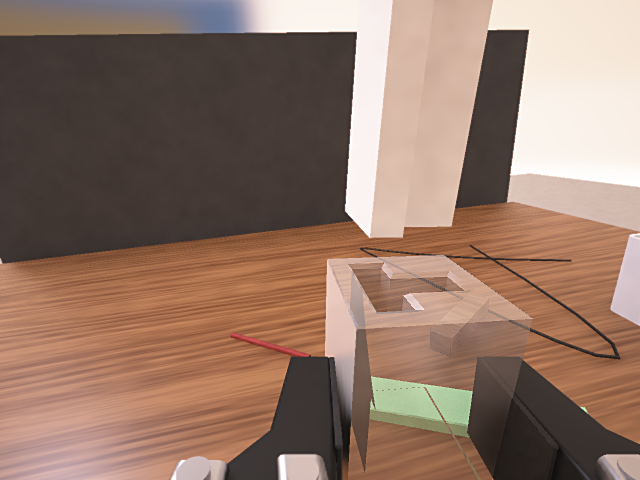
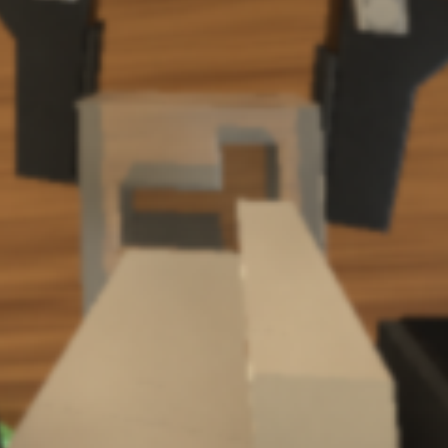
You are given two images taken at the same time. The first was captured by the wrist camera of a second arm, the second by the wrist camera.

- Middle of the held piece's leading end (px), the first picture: [400, 222]
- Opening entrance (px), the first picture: [410, 282]
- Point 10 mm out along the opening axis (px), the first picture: [415, 238]
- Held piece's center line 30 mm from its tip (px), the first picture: [419, 70]
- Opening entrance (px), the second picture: [199, 221]
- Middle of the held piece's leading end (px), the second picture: [211, 281]
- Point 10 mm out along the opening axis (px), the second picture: [199, 231]
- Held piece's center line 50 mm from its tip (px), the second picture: [204, 365]
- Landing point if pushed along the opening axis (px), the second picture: [210, 265]
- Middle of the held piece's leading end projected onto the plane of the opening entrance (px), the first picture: [395, 271]
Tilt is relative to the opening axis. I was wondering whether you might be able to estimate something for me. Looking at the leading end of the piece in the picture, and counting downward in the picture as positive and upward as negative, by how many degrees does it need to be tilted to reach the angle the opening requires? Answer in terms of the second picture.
-2°
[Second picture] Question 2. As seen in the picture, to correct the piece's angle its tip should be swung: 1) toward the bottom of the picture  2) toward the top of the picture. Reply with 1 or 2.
2
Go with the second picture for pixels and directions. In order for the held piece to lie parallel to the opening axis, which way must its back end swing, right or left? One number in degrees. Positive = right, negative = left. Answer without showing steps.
1
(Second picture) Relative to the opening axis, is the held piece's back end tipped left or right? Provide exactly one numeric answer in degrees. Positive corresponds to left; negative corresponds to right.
1
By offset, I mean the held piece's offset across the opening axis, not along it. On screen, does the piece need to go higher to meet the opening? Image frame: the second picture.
Yes
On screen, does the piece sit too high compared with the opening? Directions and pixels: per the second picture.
No
